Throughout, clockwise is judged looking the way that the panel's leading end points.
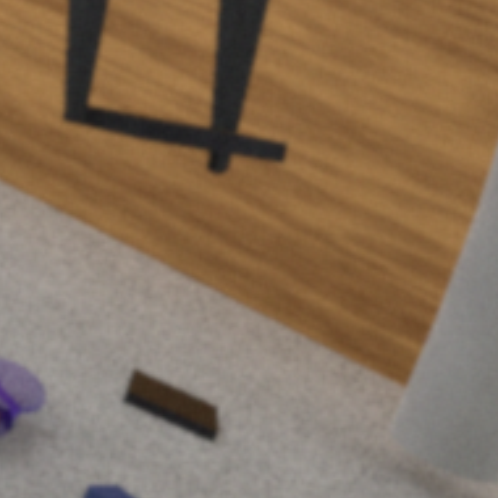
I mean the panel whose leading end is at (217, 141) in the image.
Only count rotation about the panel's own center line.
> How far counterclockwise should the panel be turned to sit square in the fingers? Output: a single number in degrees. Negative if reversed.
+10
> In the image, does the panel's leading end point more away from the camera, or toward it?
toward
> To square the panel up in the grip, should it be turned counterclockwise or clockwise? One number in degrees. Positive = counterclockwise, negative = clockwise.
+10
